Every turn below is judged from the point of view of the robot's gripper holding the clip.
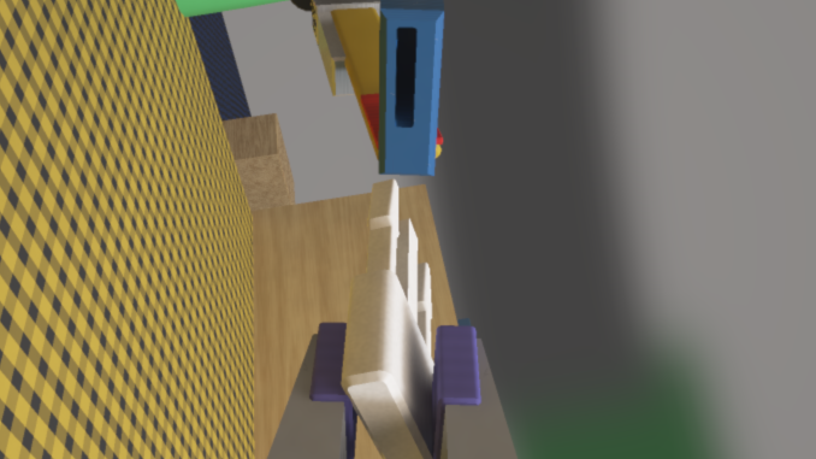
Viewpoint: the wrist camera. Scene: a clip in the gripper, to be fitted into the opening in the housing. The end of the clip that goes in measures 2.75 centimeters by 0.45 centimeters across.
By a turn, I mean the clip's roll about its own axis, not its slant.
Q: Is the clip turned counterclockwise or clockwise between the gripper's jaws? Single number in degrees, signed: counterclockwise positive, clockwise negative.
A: 18.3
